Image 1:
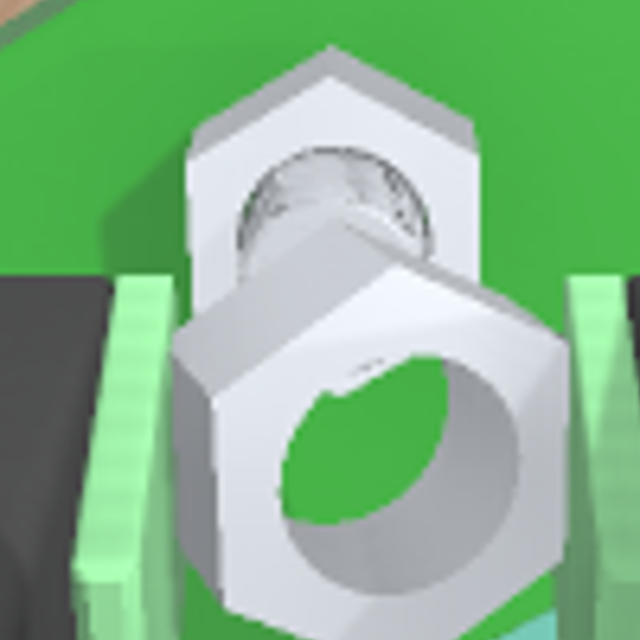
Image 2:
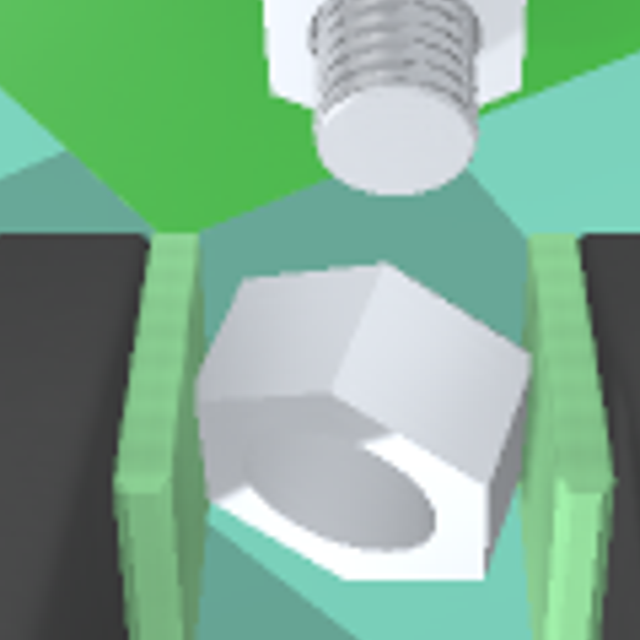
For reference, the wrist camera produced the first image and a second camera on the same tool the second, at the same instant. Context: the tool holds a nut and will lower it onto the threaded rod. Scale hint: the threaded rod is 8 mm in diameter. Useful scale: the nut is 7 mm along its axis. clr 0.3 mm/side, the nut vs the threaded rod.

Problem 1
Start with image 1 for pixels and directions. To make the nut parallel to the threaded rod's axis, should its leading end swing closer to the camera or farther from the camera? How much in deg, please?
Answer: closer, 2 deg
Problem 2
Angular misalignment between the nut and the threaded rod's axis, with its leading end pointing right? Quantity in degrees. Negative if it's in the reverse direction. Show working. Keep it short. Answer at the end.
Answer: Leading end at (337, 413)
10 mm back along its center line: (436, 509)
If it were straight, that would be at (333, 524)
The difference has a component of 102.1 px right
At about 31.06 px/mm, that's 102.1 / 31.06 = 3.3 mm
Its tail end leans asin(3.3 / 10) = 19° that way, so its leading end points left
Answer: -19
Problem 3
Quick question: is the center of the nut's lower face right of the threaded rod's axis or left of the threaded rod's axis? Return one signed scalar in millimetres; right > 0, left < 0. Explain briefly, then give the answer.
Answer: Leading end at (337, 413), threaded rod at (332, 289)
Gap along the axis ≈ 13.0 mm
Pushed straight on, it lands at (341, 301)
Its miss has a component of 9.9 px right
Scale that way ≈ 24.14 px/mm
Offset = 9.9 / 24.14 = 0.4 mm
Answer: +0.4
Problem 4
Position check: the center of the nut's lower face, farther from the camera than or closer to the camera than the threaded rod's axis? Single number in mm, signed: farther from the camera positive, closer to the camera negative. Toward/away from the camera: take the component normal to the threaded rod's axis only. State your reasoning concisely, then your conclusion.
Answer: Image 1: leading end at (337, 413), threaded rod at (332, 289)
Image 2: leading end at (390, 363), threaded rod at (396, 145)
Let g be the gap along the axis, d the offset away from image 1's camera, and s the offset to the right in image 1
s ≈ 0.4 mm
In image 1 it looks 4.4 mm out along the axis: 0.31 g + 0.95 d - 0.01 s = 4.4
In image 2 it looks 9.3 mm out along the axis: 0.74 g - 0.67 d - 0.05 s = 9.3
Solving: g = 13.0 mm, d = 0.4 mm
Answer: +0.4
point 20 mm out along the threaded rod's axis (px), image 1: (323, 474)
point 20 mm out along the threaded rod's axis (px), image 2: (401, 510)
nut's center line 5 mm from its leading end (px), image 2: (352, 457)
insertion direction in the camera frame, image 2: [0.00, -0.80, 0.60]
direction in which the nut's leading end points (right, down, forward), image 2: [0.33, -0.77, 0.55]
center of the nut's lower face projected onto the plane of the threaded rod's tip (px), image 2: (388, 138)
